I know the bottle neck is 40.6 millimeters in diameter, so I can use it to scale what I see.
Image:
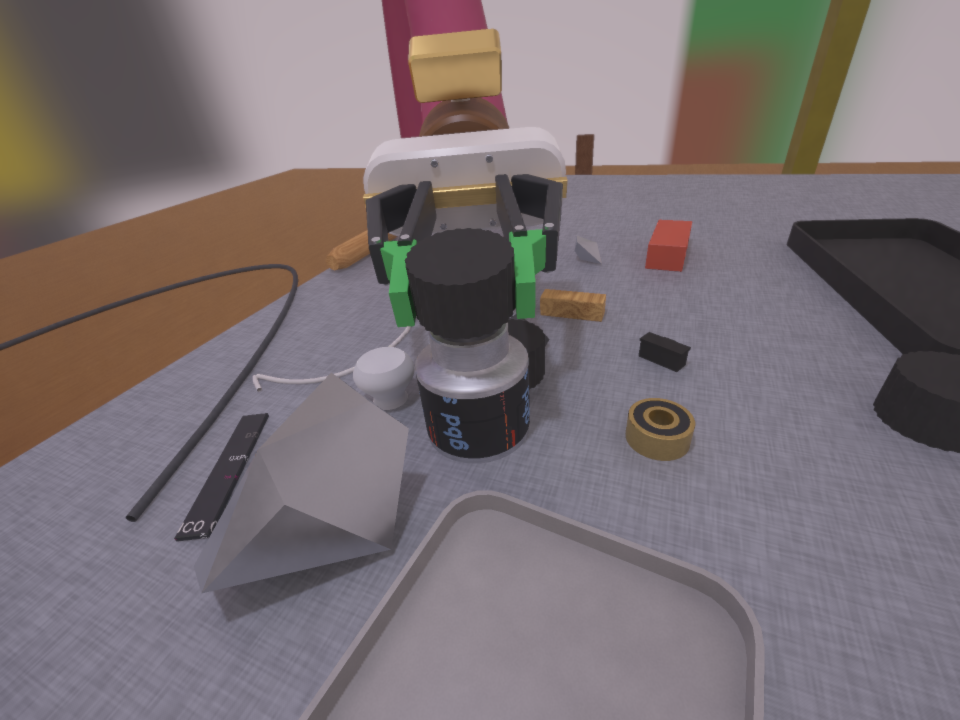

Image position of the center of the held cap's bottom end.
(465, 306)
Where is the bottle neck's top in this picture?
(467, 325)
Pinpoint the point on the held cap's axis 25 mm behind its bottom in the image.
(460, 261)
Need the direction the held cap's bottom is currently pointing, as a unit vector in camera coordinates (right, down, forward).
[0.08, 0.72, 0.69]
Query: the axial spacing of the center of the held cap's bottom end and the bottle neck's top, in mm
12.9 mm
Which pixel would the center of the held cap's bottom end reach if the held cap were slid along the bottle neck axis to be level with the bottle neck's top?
(467, 329)
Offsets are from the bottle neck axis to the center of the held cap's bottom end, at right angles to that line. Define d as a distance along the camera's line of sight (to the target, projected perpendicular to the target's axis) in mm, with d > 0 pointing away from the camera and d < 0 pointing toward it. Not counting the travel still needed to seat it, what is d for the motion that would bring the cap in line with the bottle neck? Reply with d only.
4.5
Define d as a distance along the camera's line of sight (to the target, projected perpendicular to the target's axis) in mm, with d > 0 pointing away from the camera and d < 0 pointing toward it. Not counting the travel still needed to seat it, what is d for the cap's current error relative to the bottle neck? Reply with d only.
-4.5
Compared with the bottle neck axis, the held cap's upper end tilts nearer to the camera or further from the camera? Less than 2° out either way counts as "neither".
nearer
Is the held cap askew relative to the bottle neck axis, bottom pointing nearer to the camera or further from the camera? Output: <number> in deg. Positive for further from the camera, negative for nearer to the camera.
10
